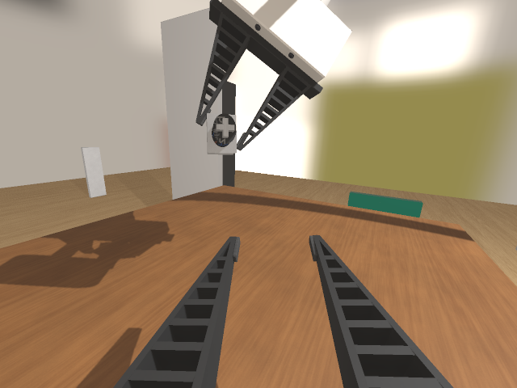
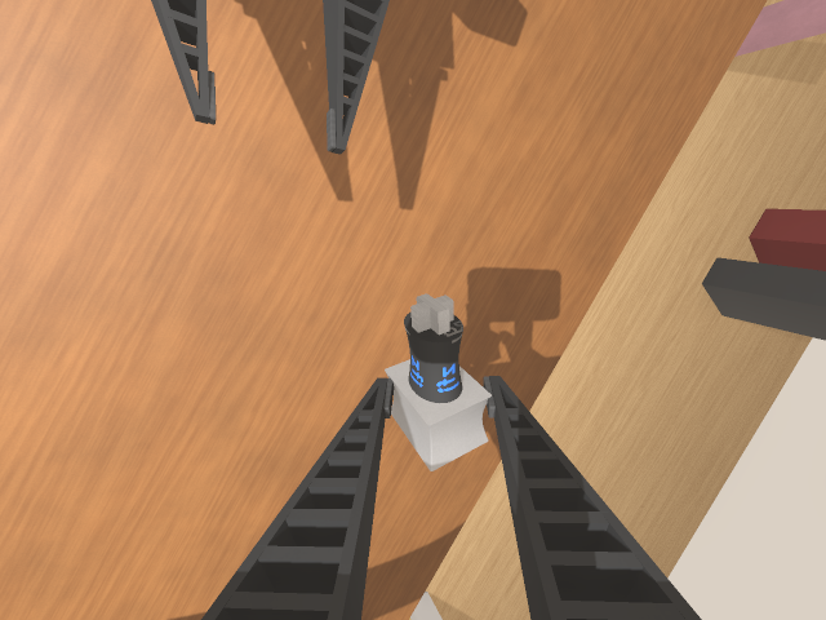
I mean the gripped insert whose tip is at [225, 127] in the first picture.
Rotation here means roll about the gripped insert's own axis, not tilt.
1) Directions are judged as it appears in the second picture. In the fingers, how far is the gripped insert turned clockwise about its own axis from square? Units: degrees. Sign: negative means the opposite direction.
-31

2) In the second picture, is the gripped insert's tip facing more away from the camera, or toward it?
Toward

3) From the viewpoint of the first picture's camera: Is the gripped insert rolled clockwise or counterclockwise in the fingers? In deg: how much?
Counterclockwise, 31°
